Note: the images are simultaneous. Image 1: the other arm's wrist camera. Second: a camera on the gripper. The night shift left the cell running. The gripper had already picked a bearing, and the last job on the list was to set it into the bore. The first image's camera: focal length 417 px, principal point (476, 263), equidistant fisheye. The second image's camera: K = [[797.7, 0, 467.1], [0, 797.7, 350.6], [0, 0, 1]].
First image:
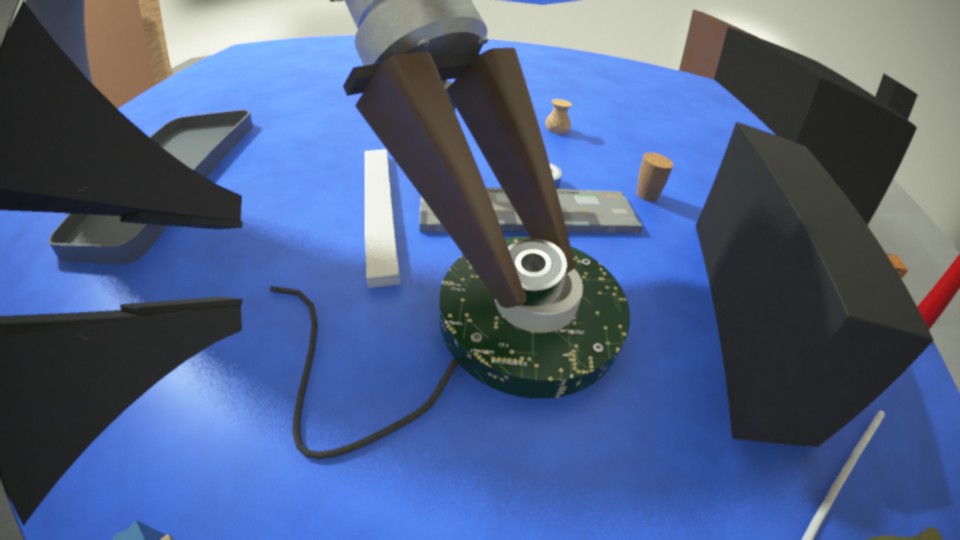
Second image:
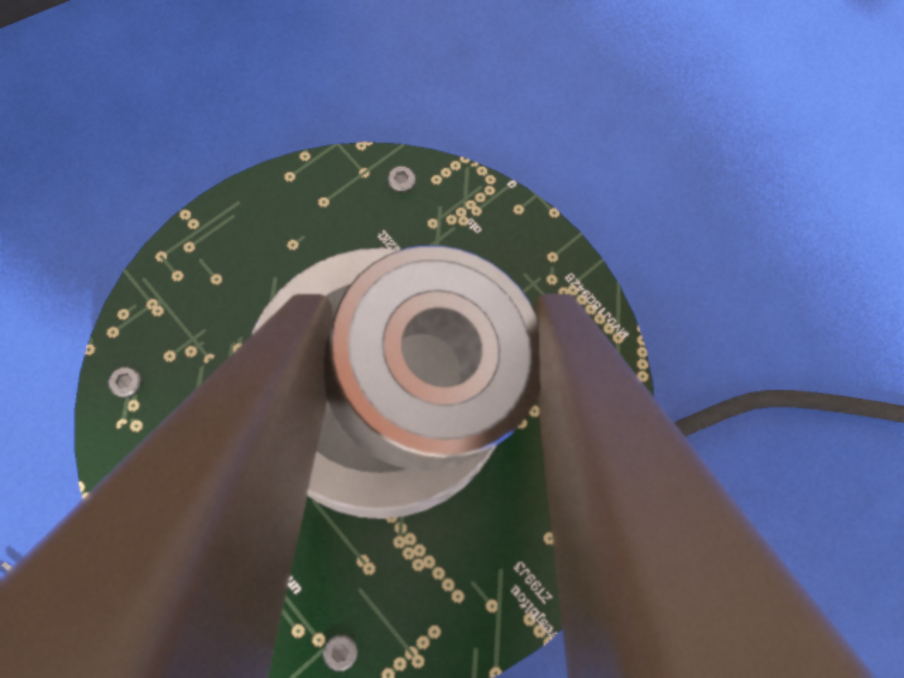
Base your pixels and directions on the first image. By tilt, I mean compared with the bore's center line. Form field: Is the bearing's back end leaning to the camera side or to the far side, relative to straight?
The back end leans 9° to the camera side.
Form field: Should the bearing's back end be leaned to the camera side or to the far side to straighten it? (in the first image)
The back end should be leaned 9° to the far side.
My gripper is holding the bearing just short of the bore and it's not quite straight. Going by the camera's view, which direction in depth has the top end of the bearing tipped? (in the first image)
Toward the camera
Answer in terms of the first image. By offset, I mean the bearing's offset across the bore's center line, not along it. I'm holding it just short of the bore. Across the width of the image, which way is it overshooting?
To the left.
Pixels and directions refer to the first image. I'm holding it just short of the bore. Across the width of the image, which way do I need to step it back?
To the right.
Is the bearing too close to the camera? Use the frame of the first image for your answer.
Yes.
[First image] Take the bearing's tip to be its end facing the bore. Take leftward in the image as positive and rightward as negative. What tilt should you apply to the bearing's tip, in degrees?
5°
